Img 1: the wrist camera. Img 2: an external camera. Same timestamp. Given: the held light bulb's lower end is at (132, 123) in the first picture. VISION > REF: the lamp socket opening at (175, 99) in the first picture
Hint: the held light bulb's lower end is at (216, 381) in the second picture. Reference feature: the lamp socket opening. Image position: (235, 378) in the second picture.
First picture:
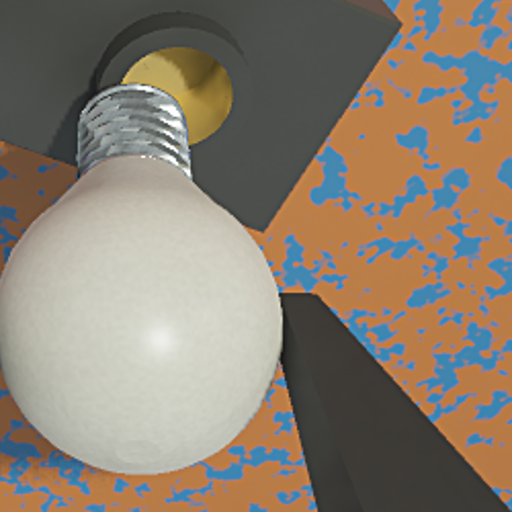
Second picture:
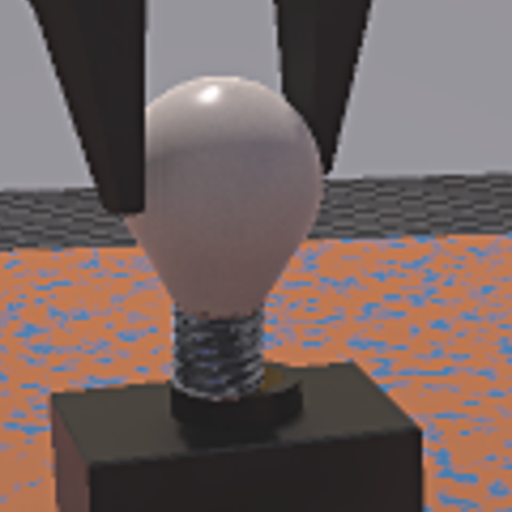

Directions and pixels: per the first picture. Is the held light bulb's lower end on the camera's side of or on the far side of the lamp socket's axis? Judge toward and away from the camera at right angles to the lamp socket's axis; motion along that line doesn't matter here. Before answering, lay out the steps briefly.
The first picture: leading end at (132, 123), lamp socket at (175, 99)
The second picture: leading end at (216, 381), lamp socket at (235, 378)
Let g be the gap along the axis, d the offset away from the first picture's camera, and s the offset to the right in the first picture
s ≈ -7.1 mm
In the first picture it looks 2.1 mm out along the axis: 0.49 g + 0.87 d + 0.05 s = 2.1
In the second picture it looks -0.5 mm out along the axis: 0.96 g - 0.2 d + 0.21 s = -0.5
Solving: g = 1.5 mm, d = 2.0 mm
So: Far side
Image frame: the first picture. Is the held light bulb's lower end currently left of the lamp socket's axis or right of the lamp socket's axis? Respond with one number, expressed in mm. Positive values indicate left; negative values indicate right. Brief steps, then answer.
Leading end at (132, 123), lamp socket at (175, 99)
Gap along the axis ≈ 1.5 mm
Pushed straight in, it lands at (132, 118)
Its miss has a component of 45.9 px left
Scale that way ≈ 6.43 px/mm
Offset = 45.9 / 6.43 = 7.1 mm
So: 7.1
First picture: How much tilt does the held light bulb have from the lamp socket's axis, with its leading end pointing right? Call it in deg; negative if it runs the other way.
5
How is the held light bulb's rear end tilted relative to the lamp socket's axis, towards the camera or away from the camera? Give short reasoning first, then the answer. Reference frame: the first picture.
If it were straight, the held light bulb would be seen about 31° from end-on
It's seen about 40° from end-on
Its rear end leans 40 - 31 = 9° away from the camera, so its leading end points towards the camera
So: Away
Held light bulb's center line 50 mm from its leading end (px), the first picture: (137, 409)
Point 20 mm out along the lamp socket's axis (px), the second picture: (231, 270)
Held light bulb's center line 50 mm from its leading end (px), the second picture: (221, 113)
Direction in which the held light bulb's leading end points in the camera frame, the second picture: [-0.01, 0.82, 0.57]
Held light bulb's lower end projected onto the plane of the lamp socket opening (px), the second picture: (217, 389)
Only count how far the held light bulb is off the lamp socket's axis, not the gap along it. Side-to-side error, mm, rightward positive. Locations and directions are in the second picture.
-3.4 mm
